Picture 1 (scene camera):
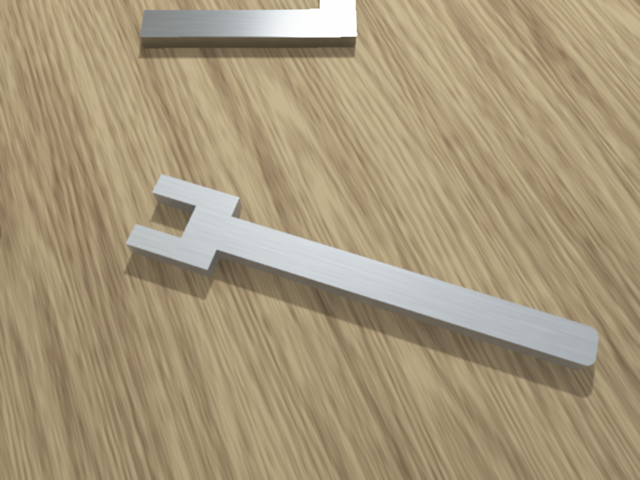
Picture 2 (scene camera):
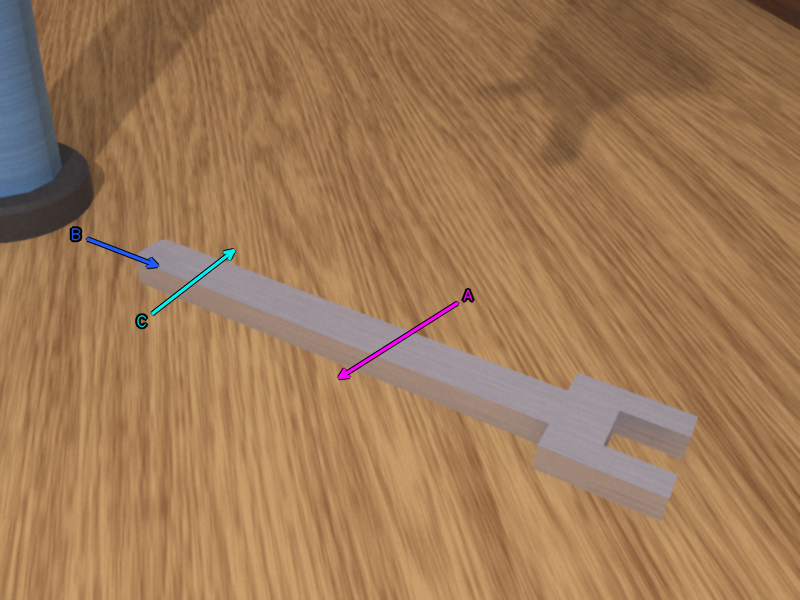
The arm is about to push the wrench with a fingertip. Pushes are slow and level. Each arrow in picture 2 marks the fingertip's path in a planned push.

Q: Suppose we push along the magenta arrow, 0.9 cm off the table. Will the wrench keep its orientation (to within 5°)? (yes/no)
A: no

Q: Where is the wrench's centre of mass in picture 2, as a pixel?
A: (405, 359)
